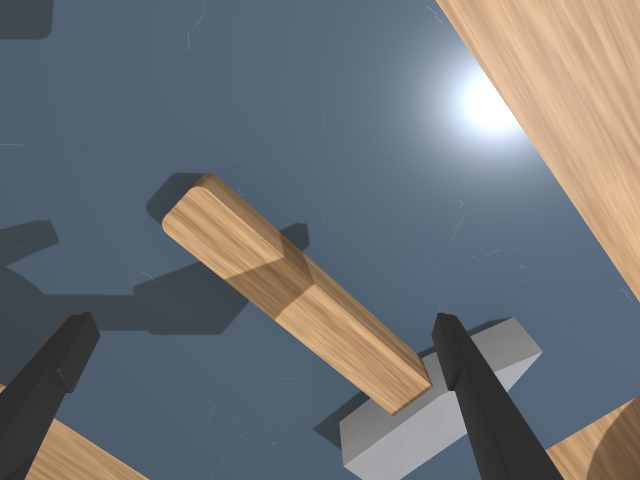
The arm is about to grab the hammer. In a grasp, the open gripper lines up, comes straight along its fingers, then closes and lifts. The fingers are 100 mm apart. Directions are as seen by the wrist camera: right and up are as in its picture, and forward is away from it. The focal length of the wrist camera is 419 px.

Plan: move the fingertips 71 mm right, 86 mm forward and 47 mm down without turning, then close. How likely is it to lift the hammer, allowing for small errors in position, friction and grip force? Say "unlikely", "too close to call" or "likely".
unlikely
